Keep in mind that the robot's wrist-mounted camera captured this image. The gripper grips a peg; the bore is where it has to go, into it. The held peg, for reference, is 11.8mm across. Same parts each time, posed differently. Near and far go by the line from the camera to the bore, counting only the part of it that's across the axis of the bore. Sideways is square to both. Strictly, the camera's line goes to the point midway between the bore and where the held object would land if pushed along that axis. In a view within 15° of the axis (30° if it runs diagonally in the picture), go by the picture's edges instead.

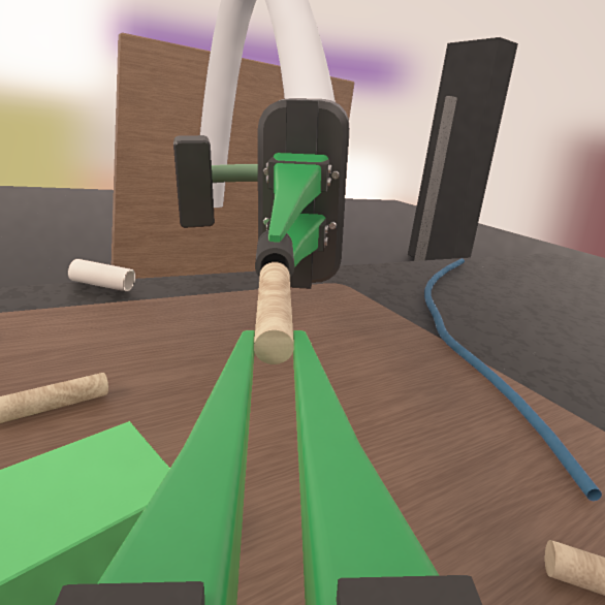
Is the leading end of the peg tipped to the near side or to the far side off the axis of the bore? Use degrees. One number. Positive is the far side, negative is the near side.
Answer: 0

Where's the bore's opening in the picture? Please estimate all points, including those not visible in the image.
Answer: (274, 266)

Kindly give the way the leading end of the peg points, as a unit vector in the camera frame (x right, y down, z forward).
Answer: [-0.04, -0.34, 0.94]

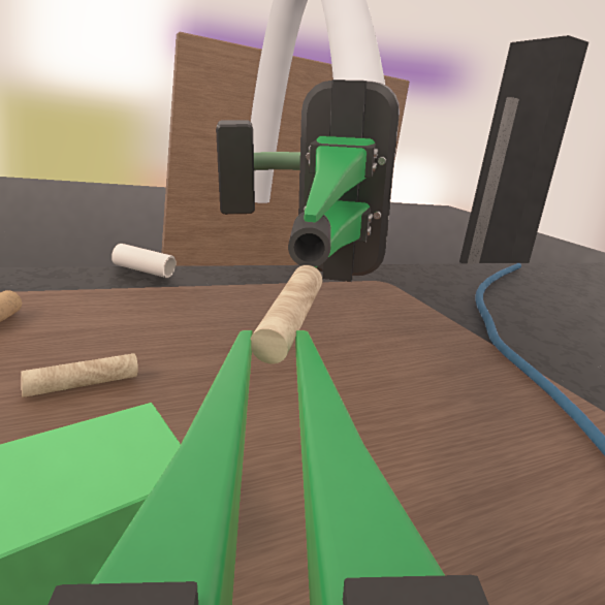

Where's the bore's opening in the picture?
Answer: (309, 247)

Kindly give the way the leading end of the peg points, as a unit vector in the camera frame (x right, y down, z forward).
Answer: [0.25, -0.31, 0.92]

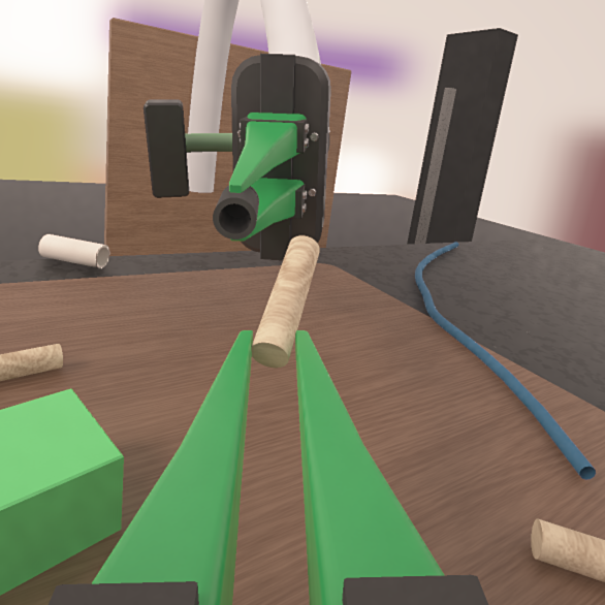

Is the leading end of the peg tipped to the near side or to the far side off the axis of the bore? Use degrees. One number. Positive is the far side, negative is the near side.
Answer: -20

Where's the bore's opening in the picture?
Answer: (234, 218)

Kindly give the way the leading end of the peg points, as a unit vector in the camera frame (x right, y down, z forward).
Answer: [0.22, -0.61, 0.76]

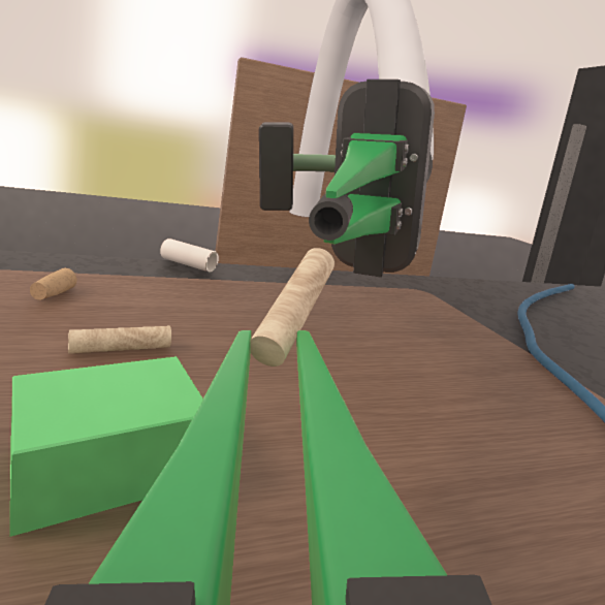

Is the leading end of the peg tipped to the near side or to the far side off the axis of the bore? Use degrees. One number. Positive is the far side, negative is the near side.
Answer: -17

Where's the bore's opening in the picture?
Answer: (328, 221)

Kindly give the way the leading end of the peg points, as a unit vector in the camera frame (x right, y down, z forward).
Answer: [0.35, -0.49, 0.80]

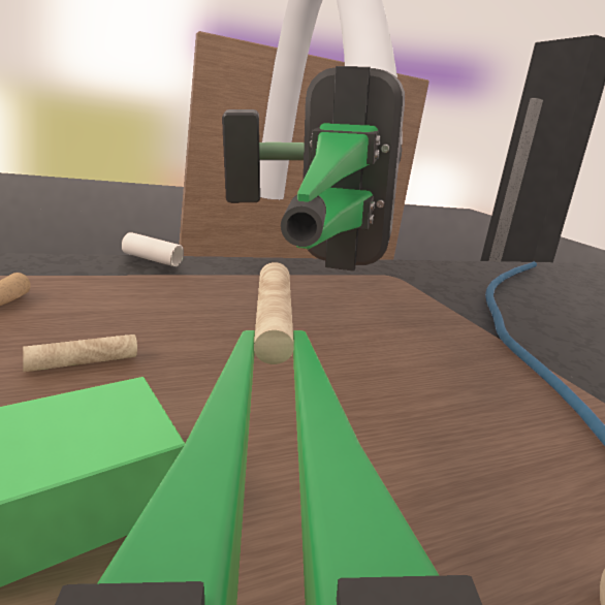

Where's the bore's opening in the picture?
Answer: (301, 226)

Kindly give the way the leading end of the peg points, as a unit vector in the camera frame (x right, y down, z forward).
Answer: [-0.04, -0.34, 0.94]

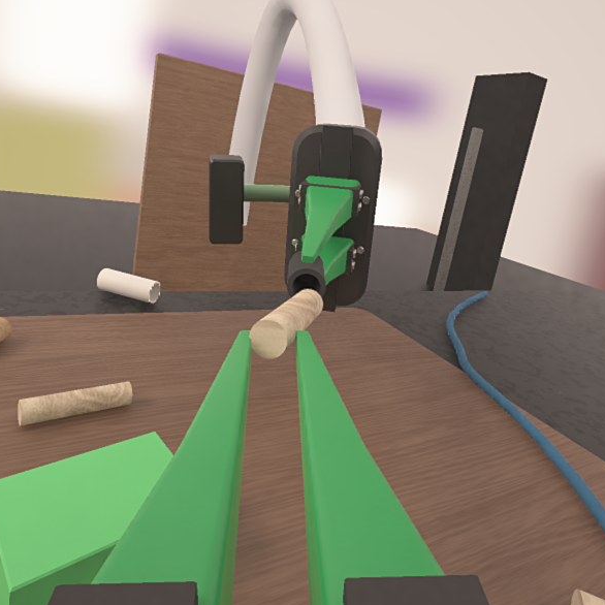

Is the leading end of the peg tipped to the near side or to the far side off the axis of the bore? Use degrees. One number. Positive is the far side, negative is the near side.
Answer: 13

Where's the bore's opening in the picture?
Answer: (306, 286)

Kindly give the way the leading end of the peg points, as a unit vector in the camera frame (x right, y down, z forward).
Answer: [0.26, -0.07, 0.96]

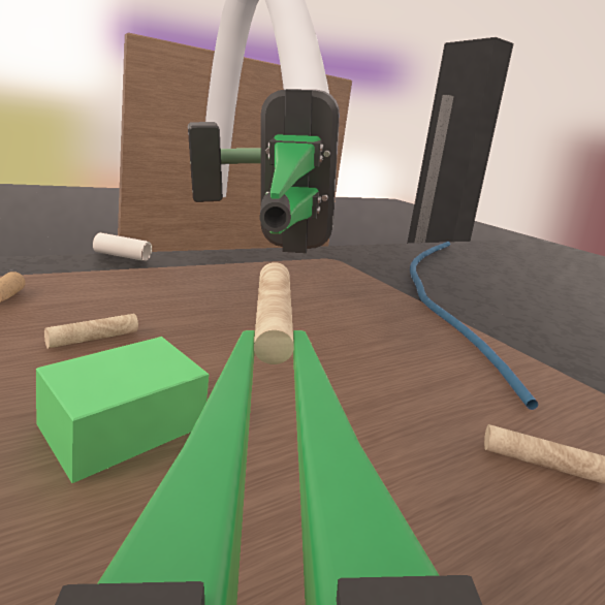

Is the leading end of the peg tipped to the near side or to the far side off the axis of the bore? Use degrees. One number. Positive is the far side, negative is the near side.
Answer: 0

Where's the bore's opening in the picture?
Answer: (275, 217)

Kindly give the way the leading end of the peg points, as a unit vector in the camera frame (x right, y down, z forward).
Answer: [-0.04, -0.34, 0.94]
